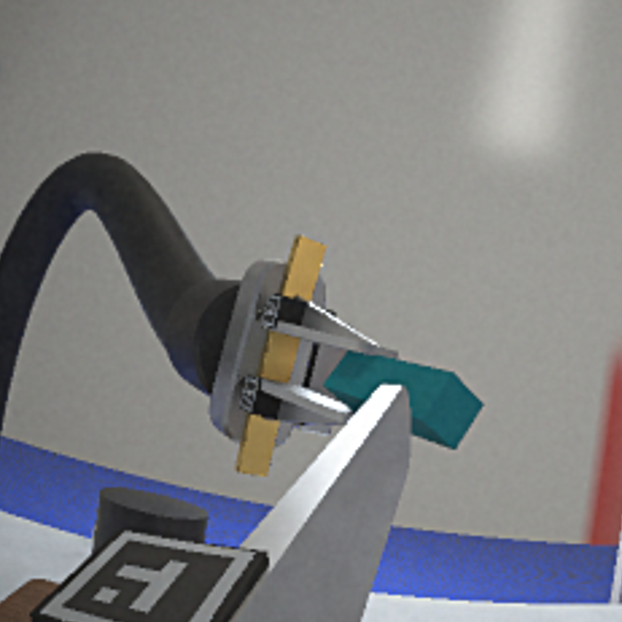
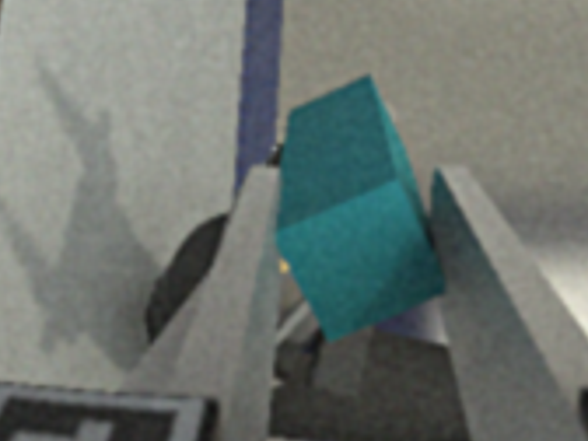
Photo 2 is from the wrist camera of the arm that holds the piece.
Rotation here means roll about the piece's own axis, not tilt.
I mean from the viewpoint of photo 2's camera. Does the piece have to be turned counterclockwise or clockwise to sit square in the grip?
Clockwise
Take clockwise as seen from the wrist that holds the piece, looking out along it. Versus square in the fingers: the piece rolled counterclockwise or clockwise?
Counterclockwise
